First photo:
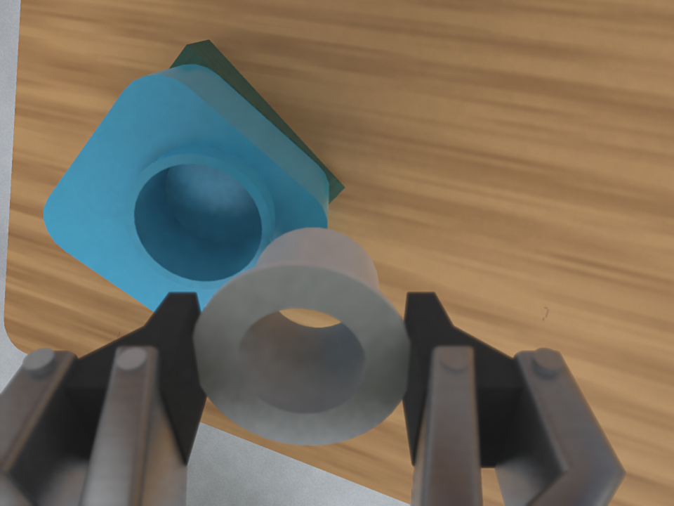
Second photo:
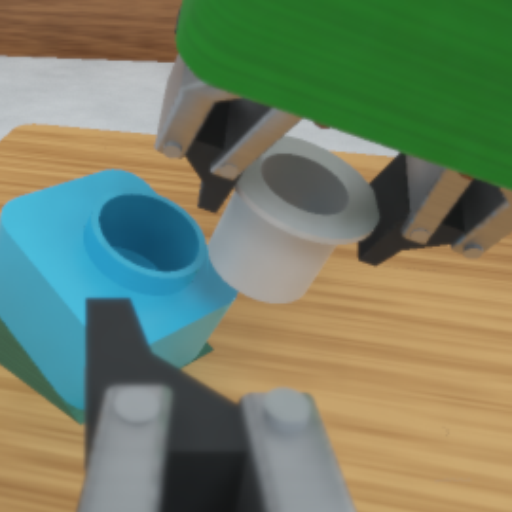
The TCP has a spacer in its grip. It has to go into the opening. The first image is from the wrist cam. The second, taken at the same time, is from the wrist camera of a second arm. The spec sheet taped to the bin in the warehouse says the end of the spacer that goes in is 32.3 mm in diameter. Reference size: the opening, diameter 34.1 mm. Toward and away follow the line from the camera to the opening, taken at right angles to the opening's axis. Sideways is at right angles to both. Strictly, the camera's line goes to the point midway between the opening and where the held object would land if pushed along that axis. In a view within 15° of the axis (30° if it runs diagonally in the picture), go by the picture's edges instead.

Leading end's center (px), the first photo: [315, 285]
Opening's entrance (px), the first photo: [198, 226]
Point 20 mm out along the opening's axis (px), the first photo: [176, 259]
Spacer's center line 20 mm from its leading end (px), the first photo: [307, 329]
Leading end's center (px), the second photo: [258, 262]
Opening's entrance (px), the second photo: [149, 231]
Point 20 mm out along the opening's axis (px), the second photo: [172, 185]
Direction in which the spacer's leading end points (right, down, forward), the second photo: [-0.24, 0.71, 0.66]
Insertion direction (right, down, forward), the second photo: [-0.29, 0.68, 0.67]
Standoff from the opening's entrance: 12 mm
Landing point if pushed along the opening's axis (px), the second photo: [242, 287]
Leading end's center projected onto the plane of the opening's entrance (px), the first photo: [317, 265]
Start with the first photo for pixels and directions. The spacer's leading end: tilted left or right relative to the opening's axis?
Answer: Right
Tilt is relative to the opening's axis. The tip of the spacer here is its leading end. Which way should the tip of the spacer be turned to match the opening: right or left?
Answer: Left
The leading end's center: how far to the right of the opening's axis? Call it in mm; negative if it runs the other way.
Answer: 34
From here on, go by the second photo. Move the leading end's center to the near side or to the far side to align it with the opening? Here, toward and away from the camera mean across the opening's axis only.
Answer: Far side
